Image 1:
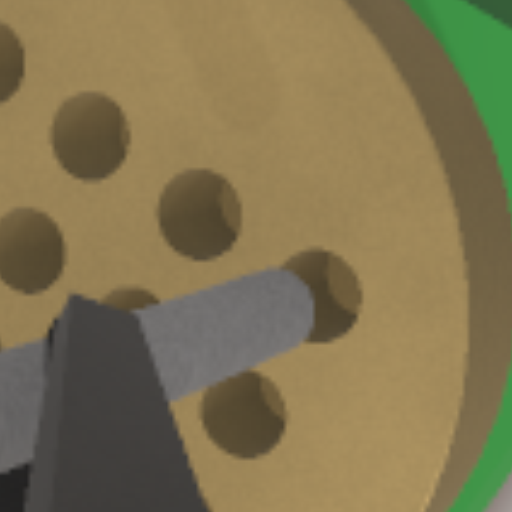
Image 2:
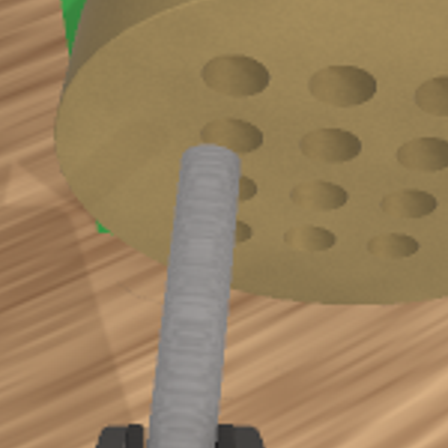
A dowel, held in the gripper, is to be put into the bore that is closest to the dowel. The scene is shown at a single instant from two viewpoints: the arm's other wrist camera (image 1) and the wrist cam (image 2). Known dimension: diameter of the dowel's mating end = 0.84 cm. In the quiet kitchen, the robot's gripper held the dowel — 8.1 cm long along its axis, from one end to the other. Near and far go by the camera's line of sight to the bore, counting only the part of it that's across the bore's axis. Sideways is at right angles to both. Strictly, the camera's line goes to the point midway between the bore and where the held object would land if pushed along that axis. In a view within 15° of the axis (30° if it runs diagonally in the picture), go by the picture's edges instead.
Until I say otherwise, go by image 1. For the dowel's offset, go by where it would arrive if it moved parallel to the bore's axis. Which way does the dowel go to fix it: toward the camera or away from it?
Away from the camera, 2.2 mm.
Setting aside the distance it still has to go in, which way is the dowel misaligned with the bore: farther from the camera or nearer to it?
Nearer
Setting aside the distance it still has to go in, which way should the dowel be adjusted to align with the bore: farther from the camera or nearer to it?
Farther
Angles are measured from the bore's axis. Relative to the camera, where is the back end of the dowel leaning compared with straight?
Away from the camera
